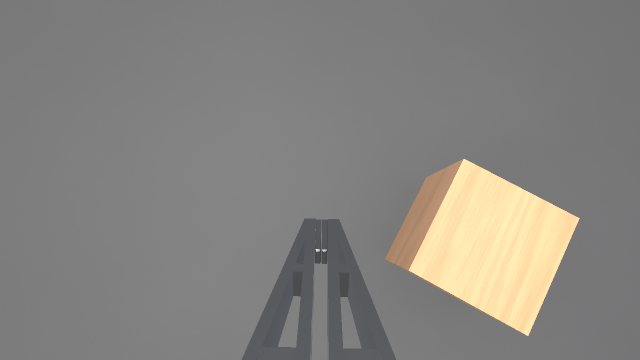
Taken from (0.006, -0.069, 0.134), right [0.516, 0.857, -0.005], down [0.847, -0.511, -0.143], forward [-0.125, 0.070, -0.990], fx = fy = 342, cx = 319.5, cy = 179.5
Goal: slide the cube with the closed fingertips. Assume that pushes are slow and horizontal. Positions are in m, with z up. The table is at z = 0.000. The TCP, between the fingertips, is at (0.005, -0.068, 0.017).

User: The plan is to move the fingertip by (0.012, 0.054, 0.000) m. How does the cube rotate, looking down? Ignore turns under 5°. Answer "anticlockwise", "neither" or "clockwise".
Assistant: clockwise
